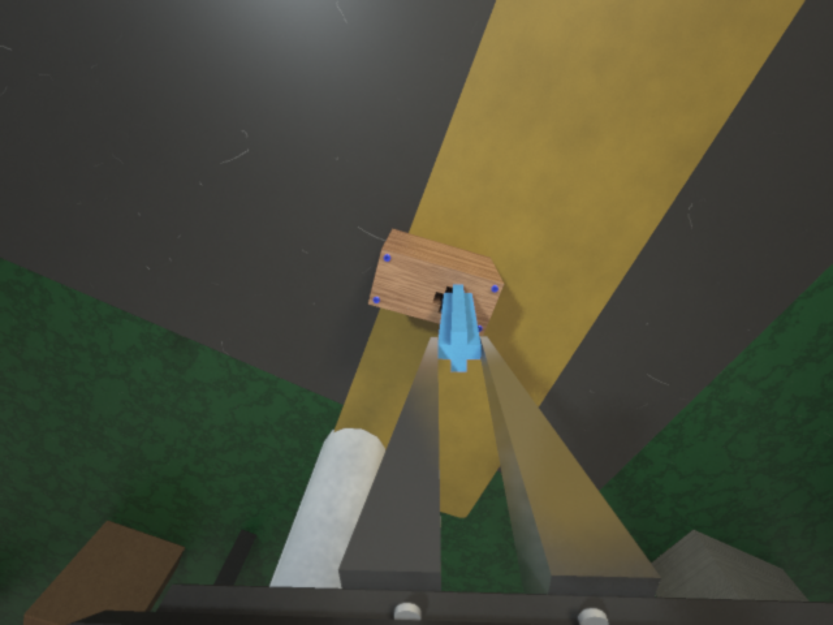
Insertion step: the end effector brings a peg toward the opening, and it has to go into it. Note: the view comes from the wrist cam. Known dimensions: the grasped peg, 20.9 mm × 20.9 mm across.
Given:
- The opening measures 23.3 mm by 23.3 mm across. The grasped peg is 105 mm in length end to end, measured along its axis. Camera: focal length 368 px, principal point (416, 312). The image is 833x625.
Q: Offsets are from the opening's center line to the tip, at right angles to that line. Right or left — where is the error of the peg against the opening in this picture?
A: Right
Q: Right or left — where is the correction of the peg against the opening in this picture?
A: Left
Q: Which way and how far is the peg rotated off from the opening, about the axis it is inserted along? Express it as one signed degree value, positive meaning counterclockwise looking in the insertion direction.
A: +18°
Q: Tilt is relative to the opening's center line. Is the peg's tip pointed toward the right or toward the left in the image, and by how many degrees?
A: Toward the right, 2°
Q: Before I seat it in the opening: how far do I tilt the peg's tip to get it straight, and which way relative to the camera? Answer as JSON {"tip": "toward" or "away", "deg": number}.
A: {"tip": "toward", "deg": 7}
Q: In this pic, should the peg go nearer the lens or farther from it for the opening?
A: Farther
